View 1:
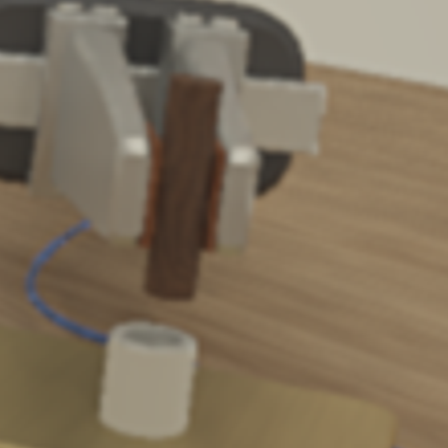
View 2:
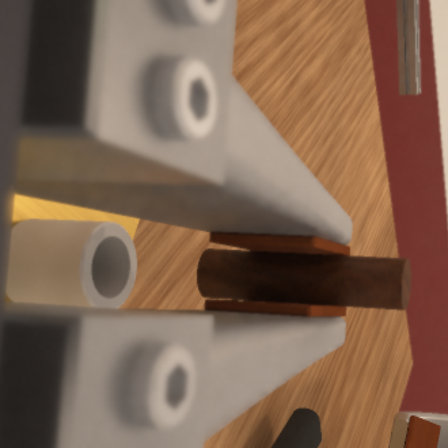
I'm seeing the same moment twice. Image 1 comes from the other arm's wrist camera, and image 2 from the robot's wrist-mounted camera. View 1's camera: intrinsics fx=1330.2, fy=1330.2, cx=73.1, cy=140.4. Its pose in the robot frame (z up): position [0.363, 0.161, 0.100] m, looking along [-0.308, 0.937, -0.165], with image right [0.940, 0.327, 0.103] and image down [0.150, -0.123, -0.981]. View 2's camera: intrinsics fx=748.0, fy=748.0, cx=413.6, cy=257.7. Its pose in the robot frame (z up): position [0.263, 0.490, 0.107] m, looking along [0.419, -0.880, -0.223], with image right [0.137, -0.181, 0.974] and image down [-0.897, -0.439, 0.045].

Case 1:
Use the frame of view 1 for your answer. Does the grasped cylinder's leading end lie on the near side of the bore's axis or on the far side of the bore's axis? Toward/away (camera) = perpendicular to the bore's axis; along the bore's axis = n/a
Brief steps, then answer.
View 1: tip at (169, 292), bore at (153, 337)
View 2: tip at (207, 273), bore at (111, 267)
Let g be the gap along the axis, d the offset away from view 1's camera, and s the offset to the right in view 1
s ≈ 1.9 mm
In view 1 it looks 7.8 mm out along the axis: 0.95 g + 0.3 d = 7.8
In view 2 it looks 16.4 mm out along the axis: 0.82 g - 0.56 d + 0.1 s = 16.4
Solving: g = 11.9 mm, d = -11.6 mm
=> near side
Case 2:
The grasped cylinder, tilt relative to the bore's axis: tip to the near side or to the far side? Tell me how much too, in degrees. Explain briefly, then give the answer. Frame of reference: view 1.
If it were straight, the grasped cylinder would be seen about 75° from end-on
It's seen about 71° from end-on
Its back end leans 75 - 71 = 4° to the near side, so its tip points to the far side
=> 4° to the far side
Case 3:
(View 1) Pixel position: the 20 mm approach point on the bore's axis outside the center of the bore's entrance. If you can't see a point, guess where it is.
(165, 229)
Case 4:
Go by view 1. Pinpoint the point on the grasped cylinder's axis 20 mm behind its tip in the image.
(183, 179)
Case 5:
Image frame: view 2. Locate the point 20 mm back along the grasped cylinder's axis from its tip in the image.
(312, 279)
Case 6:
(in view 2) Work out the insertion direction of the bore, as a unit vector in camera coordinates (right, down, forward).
[-0.97, -0.04, 0.22]
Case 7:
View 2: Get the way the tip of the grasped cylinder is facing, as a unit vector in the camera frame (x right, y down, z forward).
[-0.98, -0.05, 0.17]
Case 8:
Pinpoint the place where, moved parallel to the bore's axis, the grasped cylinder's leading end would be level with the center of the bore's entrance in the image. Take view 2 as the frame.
(150, 270)
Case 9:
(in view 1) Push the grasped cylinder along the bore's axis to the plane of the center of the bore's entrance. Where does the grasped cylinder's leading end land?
(161, 358)
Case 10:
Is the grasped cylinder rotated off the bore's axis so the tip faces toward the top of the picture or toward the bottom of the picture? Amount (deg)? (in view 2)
0°
